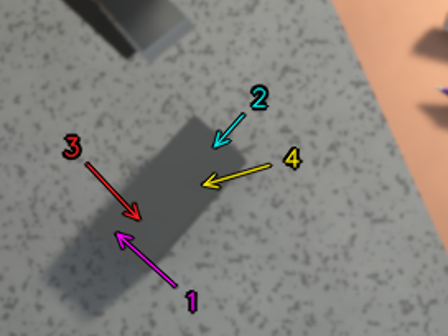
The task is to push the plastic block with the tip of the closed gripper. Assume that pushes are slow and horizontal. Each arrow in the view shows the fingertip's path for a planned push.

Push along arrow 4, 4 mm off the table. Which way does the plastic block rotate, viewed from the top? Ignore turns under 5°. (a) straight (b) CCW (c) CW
b
